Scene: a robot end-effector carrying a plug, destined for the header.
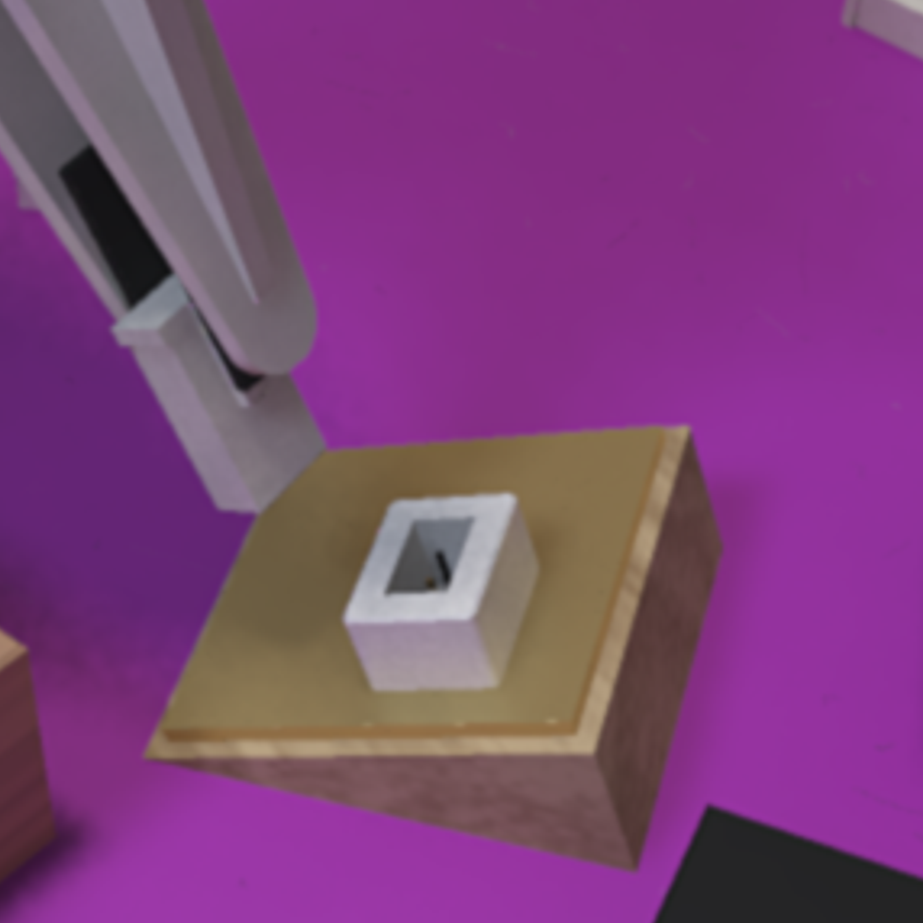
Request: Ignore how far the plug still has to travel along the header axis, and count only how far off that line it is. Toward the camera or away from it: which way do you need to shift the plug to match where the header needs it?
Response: Toward
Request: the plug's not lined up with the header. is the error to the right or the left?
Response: to the left
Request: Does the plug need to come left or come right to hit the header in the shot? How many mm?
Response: Right, 12.4 mm
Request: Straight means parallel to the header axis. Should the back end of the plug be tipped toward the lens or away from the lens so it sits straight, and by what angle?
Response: Toward the lens, 8°
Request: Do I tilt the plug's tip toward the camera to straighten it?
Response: No.
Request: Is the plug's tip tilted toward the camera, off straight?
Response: Yes.
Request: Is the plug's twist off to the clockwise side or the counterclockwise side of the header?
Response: clockwise
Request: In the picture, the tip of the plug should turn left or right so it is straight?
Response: left
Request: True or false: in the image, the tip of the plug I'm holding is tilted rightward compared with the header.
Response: True
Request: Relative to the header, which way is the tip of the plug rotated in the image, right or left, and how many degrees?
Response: Right, 4 degrees
